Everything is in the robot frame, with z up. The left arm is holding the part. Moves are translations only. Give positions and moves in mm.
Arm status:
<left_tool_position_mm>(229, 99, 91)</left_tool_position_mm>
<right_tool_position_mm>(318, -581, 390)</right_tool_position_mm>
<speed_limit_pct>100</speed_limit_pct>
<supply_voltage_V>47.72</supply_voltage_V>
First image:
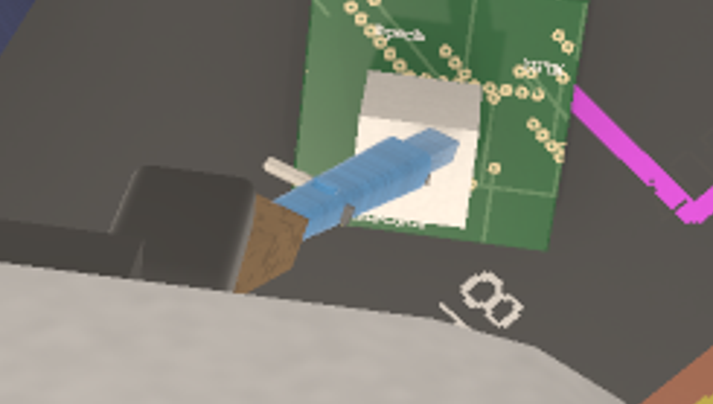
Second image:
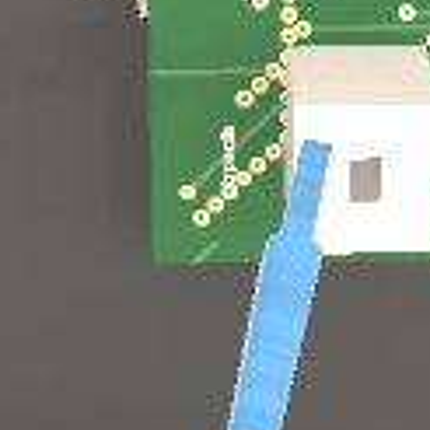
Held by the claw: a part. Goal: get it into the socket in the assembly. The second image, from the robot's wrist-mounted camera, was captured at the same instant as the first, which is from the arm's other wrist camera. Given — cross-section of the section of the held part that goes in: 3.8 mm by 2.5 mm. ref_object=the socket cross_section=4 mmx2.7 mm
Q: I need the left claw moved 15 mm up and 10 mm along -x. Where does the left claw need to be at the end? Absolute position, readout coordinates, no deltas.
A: (219, 99, 106)

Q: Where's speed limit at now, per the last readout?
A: 100%
